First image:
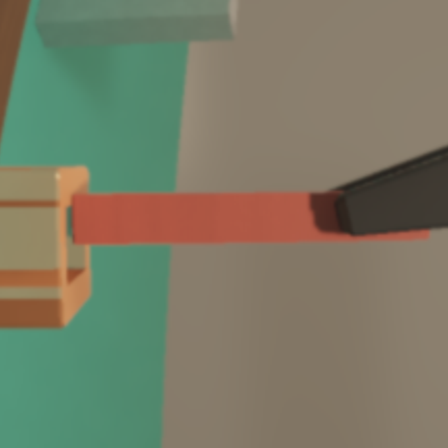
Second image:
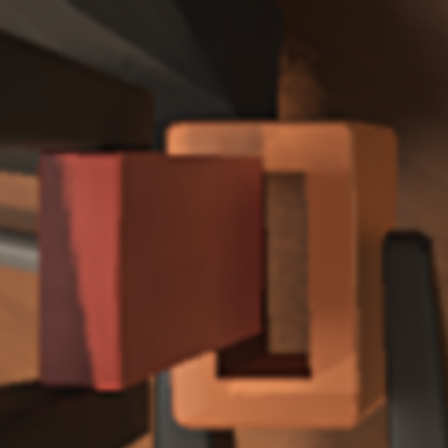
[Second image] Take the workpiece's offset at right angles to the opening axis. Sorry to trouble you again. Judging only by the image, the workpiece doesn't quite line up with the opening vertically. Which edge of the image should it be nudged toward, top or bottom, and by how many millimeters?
Bottom, 3.0 mm
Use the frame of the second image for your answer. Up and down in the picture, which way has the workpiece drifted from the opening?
Up
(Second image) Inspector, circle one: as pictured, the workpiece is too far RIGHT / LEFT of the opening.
Left
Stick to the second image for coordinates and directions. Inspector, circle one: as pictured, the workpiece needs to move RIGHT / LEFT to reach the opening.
Right
